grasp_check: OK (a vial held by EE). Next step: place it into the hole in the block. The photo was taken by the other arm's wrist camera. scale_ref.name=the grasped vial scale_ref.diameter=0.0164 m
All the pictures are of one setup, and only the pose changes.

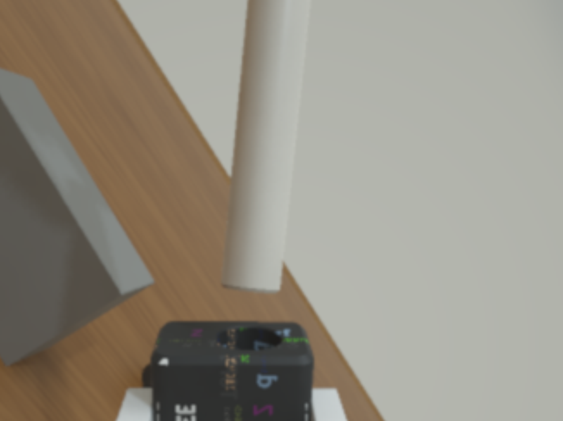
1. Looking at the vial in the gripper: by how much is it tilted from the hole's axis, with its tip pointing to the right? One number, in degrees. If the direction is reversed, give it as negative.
-5
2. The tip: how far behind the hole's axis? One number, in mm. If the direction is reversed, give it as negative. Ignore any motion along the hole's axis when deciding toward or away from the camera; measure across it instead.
0.0
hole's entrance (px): (249, 337)

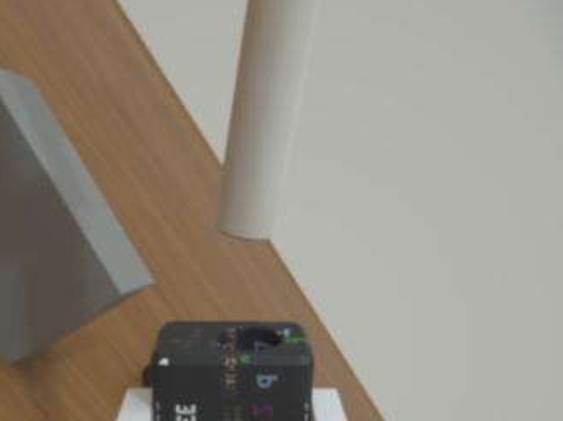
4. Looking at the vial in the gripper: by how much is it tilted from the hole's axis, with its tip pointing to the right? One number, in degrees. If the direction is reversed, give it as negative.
-9
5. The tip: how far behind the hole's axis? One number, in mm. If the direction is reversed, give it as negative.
1.9
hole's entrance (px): (249, 337)

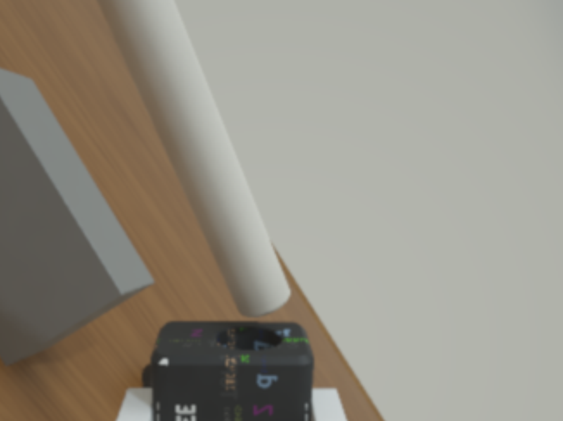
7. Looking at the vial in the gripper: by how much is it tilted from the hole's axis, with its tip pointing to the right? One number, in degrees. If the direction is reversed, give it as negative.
22
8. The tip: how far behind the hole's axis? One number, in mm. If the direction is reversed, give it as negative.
9.4
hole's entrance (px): (249, 337)

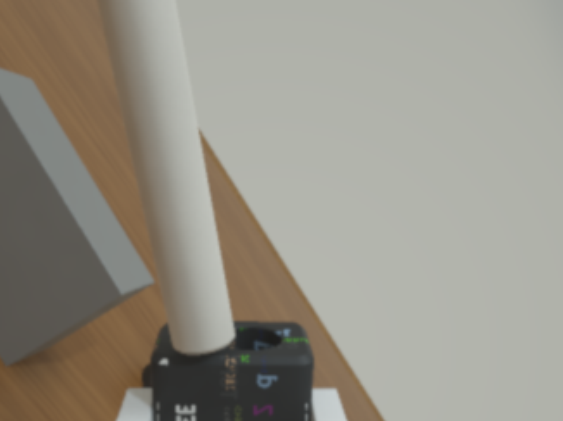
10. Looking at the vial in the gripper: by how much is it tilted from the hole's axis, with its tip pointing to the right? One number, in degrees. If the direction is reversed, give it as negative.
10
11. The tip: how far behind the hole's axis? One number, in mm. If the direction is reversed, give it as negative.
-12.9
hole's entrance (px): (249, 337)

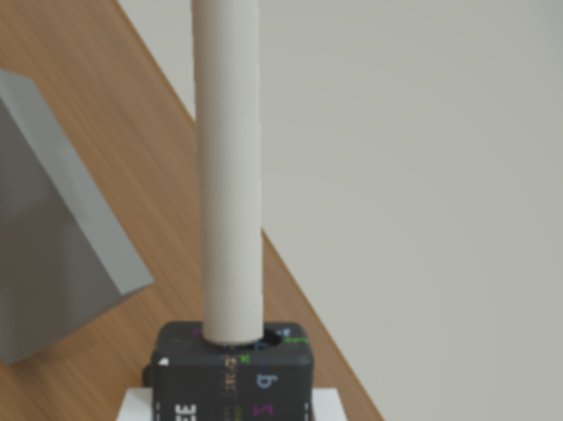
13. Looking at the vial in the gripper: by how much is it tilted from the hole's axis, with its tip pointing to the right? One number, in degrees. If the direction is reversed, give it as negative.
2
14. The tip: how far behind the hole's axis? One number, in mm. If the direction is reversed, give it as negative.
-4.5
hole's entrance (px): (249, 337)

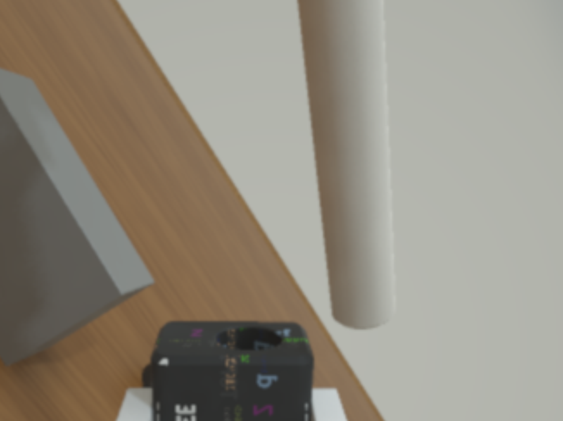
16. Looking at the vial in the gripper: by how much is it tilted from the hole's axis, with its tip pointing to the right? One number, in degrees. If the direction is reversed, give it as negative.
9
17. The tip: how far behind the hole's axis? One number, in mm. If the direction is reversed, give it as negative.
-11.2
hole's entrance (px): (249, 337)

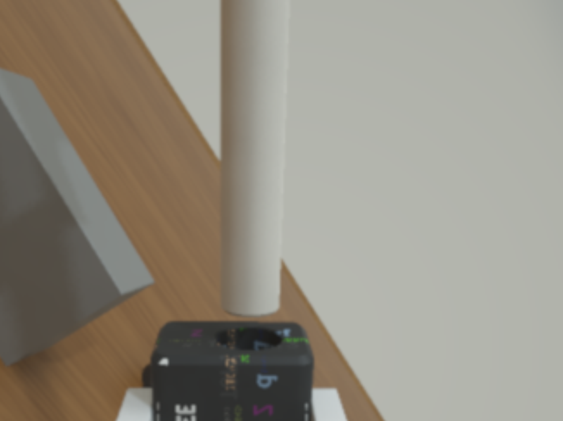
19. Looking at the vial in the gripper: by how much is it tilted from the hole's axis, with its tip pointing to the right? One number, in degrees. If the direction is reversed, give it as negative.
0
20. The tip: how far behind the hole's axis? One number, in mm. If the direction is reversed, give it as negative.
0.0
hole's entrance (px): (249, 337)

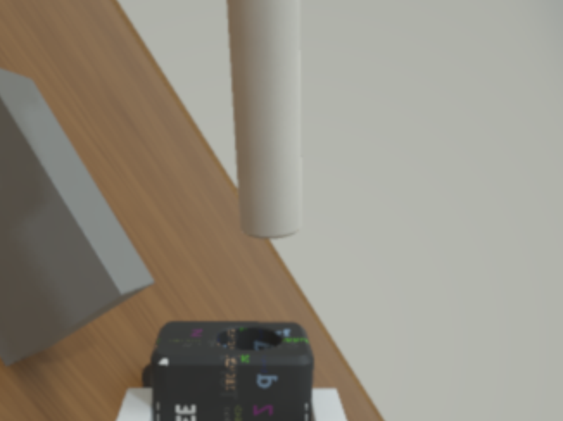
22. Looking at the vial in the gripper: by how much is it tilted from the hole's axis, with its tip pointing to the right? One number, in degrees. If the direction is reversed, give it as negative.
4
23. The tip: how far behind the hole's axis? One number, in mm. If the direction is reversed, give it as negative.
-0.7
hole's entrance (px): (249, 337)
